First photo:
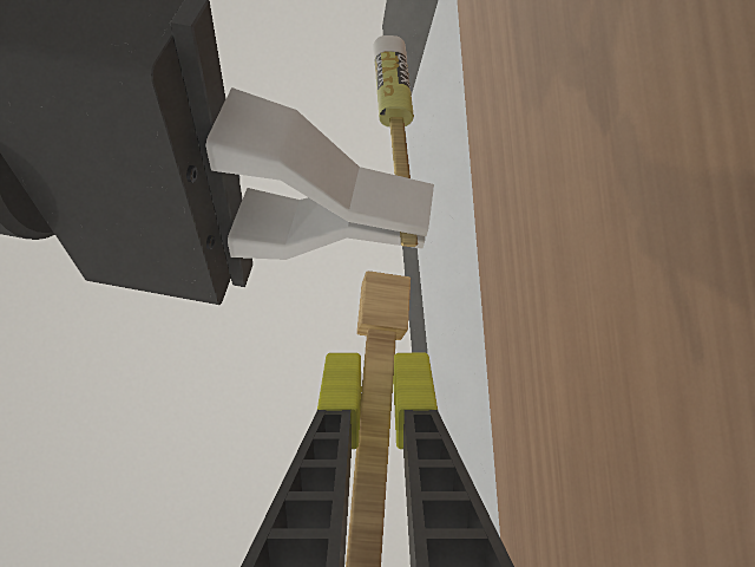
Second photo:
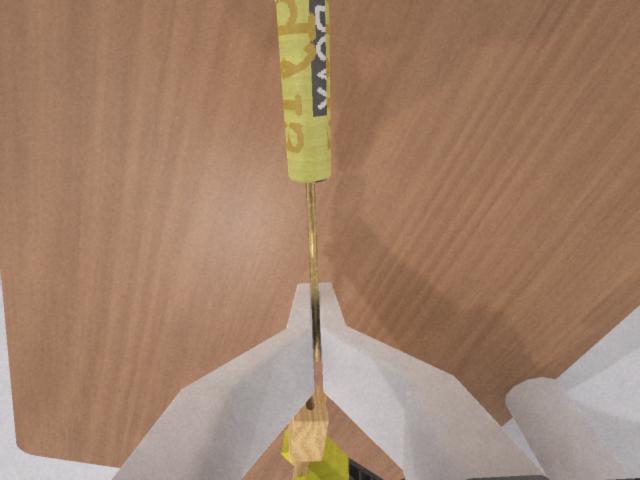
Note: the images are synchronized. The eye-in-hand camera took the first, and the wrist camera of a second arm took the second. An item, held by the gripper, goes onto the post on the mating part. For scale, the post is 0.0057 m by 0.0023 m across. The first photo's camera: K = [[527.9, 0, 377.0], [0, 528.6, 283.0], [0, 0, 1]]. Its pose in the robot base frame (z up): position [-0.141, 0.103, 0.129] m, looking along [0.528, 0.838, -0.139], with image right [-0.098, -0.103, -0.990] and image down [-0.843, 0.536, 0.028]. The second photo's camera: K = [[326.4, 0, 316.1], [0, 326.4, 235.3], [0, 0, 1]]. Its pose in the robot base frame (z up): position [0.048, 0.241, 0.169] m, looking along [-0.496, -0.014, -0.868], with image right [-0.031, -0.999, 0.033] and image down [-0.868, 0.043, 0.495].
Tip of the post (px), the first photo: (409, 245)
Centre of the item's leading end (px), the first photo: (385, 280)
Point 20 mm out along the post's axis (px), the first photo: (414, 297)
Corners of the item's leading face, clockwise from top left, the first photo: (366, 270), (411, 276), (404, 290), (361, 283)
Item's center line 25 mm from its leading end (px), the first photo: (379, 355)
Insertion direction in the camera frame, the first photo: [-0.05, -0.84, 0.53]
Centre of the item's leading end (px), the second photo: (309, 402)
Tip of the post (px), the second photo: (317, 356)
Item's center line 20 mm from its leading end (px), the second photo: (303, 445)
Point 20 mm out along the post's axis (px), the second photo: (319, 396)
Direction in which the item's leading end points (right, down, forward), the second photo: [0.11, -0.93, -0.34]
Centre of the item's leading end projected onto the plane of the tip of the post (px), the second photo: (308, 377)
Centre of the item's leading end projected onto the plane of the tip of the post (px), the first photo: (383, 250)
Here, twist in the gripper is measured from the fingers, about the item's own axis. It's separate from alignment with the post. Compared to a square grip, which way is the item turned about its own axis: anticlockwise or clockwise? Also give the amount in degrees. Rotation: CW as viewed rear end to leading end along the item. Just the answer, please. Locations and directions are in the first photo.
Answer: 10° clockwise
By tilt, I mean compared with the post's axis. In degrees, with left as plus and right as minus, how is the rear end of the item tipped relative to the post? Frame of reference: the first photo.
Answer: +8°
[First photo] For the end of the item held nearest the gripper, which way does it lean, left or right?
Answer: left
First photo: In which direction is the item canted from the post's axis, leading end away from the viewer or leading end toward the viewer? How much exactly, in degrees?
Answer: 7° toward
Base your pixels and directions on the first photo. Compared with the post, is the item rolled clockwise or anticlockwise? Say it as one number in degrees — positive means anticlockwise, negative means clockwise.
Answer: -4
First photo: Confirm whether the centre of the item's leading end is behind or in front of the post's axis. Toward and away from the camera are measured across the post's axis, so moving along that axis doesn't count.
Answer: Behind
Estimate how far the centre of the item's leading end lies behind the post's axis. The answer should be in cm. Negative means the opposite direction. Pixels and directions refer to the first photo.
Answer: 0.16
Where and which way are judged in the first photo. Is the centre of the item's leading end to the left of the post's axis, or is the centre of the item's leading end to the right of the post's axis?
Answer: Left
